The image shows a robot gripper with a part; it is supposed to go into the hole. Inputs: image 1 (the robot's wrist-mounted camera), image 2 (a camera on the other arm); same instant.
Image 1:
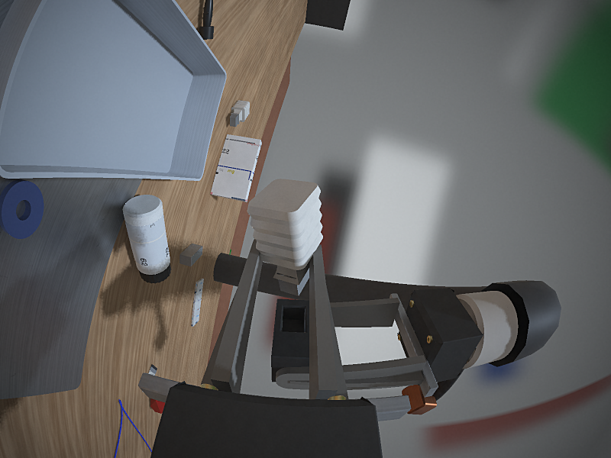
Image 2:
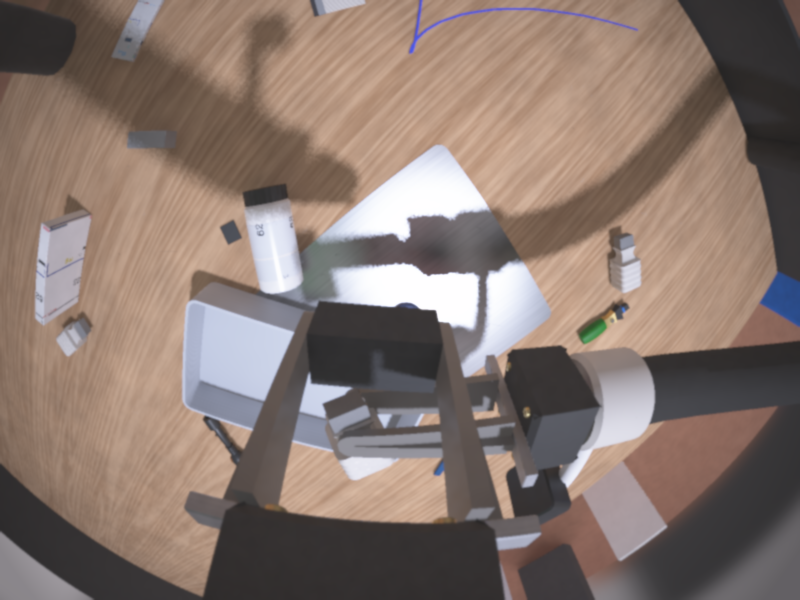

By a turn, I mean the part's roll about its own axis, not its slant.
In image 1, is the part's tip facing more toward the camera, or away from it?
Away

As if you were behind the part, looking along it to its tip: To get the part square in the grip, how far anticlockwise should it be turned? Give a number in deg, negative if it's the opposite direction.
23
